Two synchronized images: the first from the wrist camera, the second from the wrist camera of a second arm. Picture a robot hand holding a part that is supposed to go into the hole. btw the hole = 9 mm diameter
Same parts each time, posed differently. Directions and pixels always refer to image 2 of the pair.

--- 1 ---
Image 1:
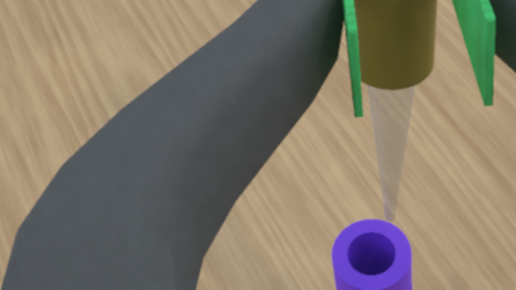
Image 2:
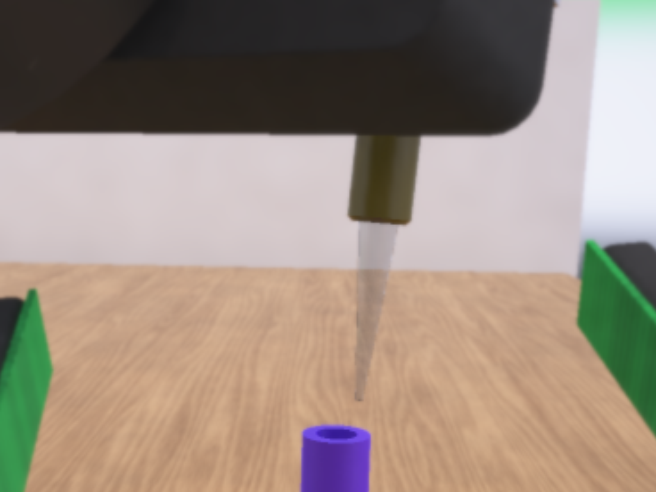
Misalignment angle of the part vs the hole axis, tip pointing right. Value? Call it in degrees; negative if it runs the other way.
-4
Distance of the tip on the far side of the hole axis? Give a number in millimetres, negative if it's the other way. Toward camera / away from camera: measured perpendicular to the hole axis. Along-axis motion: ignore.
+0.5

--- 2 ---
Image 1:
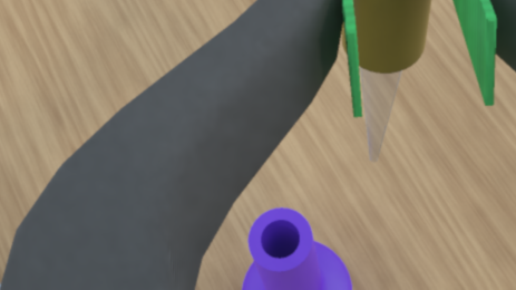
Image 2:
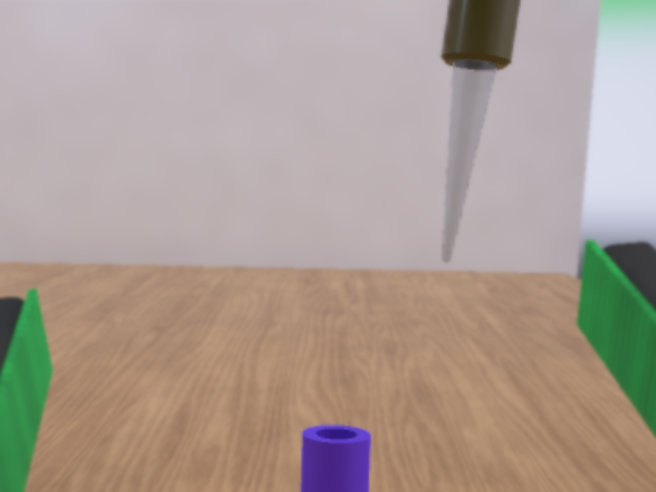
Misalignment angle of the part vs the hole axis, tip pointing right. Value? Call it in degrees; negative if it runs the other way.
-5
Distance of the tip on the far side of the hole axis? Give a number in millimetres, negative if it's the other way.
-7.0
